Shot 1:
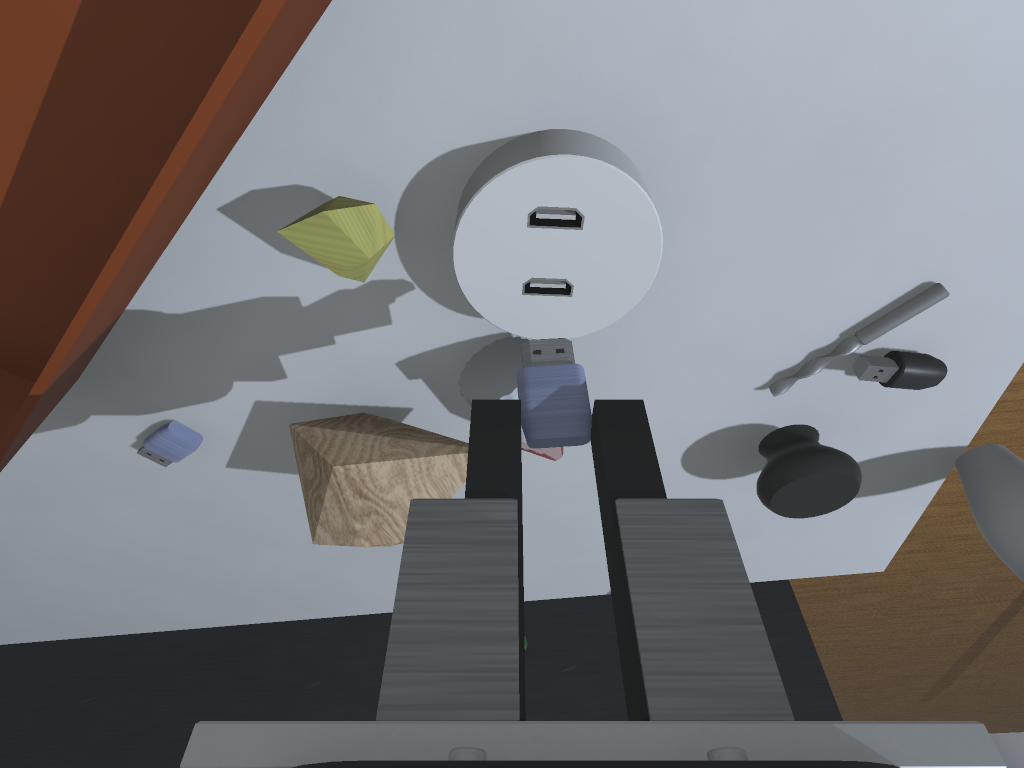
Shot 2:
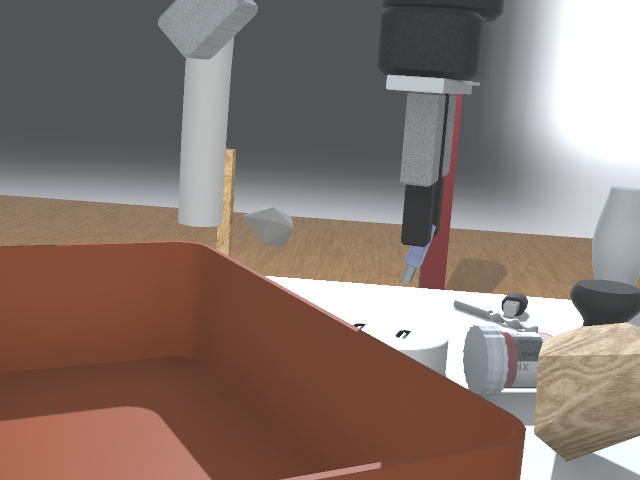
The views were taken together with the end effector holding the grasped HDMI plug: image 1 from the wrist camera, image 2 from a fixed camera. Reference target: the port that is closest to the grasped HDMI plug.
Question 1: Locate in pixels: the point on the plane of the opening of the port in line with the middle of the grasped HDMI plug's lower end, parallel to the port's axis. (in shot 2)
(401, 334)
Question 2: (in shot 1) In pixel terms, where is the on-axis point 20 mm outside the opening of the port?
(551, 327)
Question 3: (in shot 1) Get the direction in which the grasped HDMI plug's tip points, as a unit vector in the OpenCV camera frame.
[-0.07, -0.88, 0.47]
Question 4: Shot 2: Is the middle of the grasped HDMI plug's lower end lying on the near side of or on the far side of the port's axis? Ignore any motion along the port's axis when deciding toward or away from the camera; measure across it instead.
near side
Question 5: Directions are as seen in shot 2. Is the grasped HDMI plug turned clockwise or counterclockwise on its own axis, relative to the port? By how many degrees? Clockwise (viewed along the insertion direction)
counterclockwise, 2.8 deg
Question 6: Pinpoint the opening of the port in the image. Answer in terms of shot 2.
(402, 334)
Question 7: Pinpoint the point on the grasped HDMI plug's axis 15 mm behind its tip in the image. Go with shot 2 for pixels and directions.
(417, 252)
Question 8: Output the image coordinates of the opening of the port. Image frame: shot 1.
(548, 287)
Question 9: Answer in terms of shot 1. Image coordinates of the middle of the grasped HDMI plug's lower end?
(546, 342)
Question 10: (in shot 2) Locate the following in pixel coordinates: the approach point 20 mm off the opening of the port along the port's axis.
(406, 294)
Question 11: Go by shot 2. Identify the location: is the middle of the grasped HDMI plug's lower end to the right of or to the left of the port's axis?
left
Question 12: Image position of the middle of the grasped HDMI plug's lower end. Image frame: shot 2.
(405, 280)
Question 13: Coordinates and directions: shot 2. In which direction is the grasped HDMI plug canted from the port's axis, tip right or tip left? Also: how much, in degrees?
left, 17.0 deg
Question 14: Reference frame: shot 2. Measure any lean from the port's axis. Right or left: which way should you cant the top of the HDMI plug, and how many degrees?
Left, 17.0 degrees
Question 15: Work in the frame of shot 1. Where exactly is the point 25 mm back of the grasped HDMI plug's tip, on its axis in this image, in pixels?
(556, 425)
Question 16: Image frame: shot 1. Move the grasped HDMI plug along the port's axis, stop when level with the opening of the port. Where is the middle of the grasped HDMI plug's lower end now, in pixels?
(542, 286)
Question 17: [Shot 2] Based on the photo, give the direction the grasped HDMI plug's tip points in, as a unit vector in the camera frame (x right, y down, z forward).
[-0.35, 0.92, 0.18]
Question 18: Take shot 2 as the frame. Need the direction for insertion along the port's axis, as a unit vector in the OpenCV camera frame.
[-0.06, 0.98, 0.18]
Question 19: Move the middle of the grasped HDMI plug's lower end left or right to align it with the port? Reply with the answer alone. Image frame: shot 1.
right
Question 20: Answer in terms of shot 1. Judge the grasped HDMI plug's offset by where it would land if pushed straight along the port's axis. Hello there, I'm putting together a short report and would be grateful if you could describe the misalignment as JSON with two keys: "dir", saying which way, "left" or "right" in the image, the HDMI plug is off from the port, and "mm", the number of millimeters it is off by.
{"dir": "left", "mm": 1.8}
